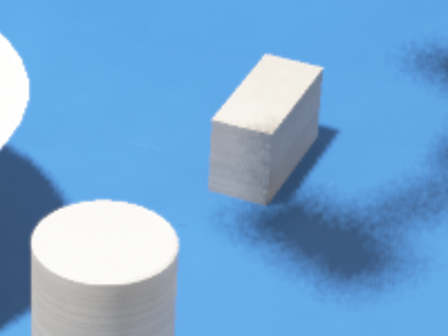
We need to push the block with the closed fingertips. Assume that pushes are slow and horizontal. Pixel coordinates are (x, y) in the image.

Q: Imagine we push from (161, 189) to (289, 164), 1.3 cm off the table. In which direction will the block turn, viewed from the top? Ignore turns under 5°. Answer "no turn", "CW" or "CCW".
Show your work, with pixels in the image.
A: In the image, it goes mostly right.
The center of mass is at (266, 128). Projected to the push's height, it's at (265, 134).
The push's line passes below the center of mass.
Pushing right, below the center of mass, turns it counterclockwise.
Answer: CCW
